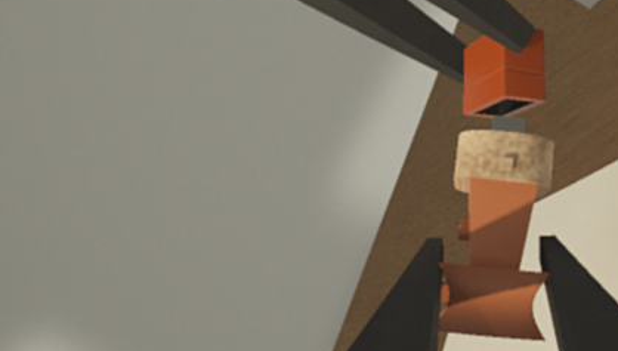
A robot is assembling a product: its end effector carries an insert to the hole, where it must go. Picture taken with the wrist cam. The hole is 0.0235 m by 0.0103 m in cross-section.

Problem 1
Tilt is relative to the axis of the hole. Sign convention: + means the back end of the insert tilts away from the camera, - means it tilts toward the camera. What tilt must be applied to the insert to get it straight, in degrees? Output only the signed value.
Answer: +3
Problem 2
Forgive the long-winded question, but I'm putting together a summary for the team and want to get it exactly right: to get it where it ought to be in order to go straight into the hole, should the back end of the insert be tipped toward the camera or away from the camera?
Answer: Away
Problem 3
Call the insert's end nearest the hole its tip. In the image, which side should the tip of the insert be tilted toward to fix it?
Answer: Left
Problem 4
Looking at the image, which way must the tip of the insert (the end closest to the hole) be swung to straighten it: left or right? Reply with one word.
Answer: left
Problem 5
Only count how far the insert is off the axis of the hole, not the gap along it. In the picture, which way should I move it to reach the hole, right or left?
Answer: left
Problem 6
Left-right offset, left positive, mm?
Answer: -1 mm
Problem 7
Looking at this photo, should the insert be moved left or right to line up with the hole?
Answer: It should be moved left.
